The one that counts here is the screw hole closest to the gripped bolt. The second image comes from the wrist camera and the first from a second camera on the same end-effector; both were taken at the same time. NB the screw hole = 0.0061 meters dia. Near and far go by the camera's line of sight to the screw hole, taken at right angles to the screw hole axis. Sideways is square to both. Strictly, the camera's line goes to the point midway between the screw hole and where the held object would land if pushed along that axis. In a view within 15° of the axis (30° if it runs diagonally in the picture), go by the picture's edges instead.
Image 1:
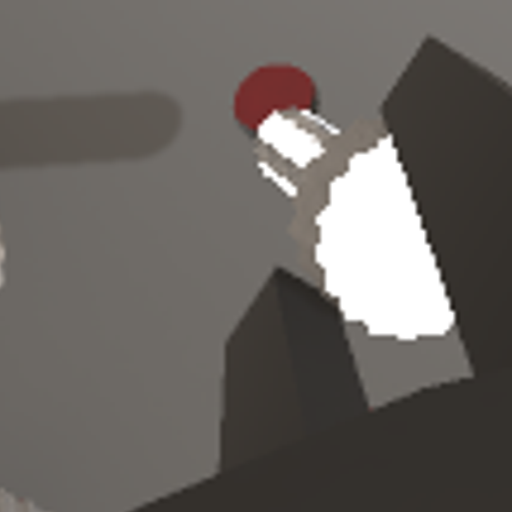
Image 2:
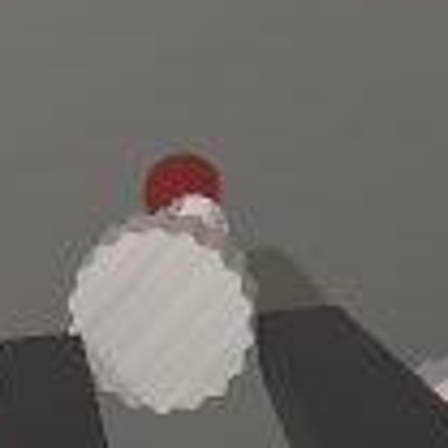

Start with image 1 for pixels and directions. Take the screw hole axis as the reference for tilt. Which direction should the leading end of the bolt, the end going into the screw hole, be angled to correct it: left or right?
right
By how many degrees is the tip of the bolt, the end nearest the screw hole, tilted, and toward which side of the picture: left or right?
11° to the left
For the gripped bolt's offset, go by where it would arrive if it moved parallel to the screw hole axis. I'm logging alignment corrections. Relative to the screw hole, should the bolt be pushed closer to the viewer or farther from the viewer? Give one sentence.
It should be pushed farther from the viewer.
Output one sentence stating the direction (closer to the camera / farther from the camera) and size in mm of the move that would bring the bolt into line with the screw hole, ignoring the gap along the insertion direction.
Move it 1 mm farther from the camera.
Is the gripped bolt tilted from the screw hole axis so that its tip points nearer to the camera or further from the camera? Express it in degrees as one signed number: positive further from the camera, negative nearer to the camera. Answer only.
7
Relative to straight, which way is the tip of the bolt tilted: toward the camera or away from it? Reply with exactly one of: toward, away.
away
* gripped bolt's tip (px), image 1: [289, 144]
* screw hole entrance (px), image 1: [276, 105]
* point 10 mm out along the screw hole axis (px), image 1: [302, 166]
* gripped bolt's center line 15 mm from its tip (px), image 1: [365, 200]
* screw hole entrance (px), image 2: [183, 192]
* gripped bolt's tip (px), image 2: [195, 226]
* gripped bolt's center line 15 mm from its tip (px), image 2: [173, 284]
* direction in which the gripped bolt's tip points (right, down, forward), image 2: [0.20, -0.04, 0.98]
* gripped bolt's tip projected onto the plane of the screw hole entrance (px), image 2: [181, 200]
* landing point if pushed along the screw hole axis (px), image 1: [270, 98]
